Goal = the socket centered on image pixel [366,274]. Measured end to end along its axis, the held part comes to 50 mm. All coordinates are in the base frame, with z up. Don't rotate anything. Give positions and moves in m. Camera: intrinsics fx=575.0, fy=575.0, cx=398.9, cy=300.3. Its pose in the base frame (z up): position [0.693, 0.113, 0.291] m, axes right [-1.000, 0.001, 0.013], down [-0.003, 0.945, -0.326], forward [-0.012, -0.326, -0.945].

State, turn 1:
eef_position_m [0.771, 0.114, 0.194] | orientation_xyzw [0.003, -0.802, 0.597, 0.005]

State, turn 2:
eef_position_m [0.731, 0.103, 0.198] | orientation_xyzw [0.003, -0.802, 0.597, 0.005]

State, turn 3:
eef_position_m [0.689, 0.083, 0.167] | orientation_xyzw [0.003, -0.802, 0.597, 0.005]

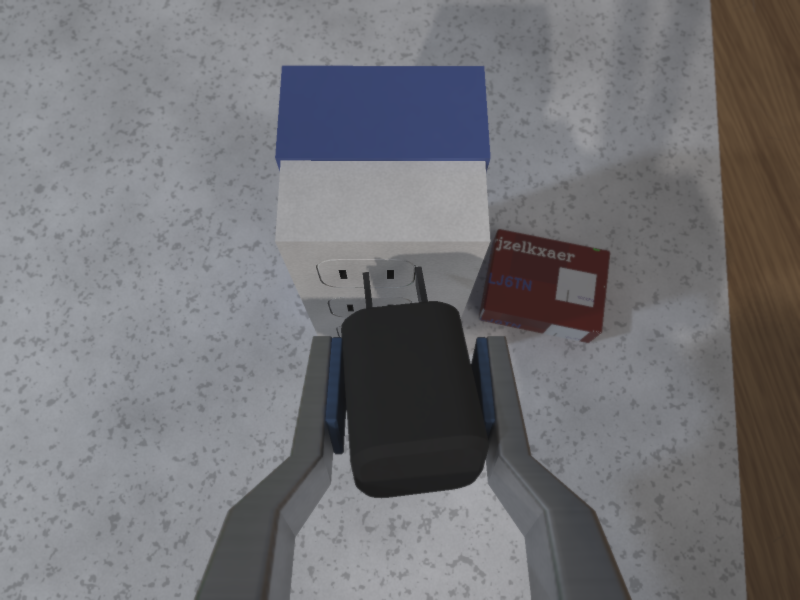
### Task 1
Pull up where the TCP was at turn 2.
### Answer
[0.731, 0.103, 0.198]
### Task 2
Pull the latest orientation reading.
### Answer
[0.003, -0.802, 0.597, 0.005]
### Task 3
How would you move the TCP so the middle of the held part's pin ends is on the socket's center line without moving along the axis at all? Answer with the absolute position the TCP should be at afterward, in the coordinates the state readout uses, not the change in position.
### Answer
[0.696, 0.083, 0.154]
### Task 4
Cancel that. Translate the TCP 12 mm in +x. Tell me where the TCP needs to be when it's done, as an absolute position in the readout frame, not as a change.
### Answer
[0.701, 0.083, 0.167]
